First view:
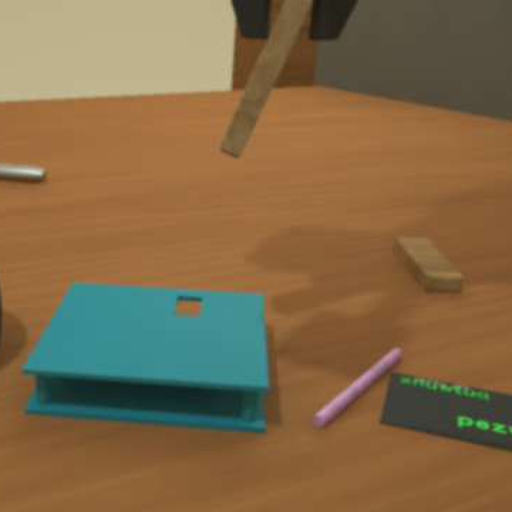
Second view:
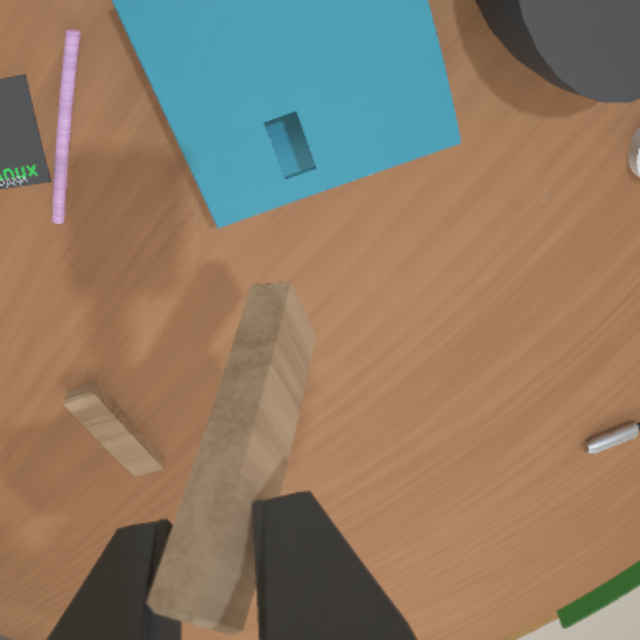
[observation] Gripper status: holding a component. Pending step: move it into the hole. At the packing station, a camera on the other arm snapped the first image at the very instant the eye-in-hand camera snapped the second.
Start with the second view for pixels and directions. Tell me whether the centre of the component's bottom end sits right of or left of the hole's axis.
left

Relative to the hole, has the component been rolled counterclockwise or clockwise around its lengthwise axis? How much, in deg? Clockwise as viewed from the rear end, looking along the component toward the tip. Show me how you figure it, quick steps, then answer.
Across its tip, its midline runs from [272, 307] to [299, 306]
Matched to the hole, that would run from [272, 307] to [299, 306]
So it's rolled about 0°
=> 0°

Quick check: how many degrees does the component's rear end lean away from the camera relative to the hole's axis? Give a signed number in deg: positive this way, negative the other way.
+11

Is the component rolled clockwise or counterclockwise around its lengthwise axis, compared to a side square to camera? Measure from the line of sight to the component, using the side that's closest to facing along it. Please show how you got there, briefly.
Across its tip, its midline runs from [272, 307] to [299, 306]
Square to the camera, that would run from [271, 303] to [300, 310]
So it's rolled about 27° counterclockwise
=> counterclockwise

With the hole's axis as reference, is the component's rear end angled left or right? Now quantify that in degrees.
20° left

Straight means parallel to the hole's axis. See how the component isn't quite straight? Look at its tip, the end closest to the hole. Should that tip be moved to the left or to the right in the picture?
Left

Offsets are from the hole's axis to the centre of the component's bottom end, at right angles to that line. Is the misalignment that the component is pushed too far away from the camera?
Yes

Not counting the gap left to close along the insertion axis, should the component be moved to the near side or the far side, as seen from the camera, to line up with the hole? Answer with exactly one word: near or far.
near

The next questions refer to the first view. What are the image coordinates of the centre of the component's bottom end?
[228, 154]

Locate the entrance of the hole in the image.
[188, 305]

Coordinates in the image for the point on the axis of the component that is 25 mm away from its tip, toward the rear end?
[257, 91]

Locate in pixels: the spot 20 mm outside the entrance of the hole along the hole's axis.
[190, 259]

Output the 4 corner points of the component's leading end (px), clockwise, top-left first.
[220, 150], [235, 156], [236, 158], [221, 151]

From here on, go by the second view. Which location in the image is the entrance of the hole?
[290, 146]

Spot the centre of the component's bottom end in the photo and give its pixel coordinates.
[286, 306]

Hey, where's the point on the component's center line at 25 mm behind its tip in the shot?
[258, 412]

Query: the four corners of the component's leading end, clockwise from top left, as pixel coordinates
[259, 283], [288, 281], [310, 328], [283, 329]

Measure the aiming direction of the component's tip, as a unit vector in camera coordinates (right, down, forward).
[0.27, -0.71, 0.65]

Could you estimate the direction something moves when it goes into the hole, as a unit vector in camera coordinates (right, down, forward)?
[-0.01, -0.51, 0.86]

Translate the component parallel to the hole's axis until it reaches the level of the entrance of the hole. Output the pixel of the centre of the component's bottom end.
[263, 186]

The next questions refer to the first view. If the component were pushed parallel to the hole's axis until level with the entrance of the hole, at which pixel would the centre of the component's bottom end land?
[219, 298]
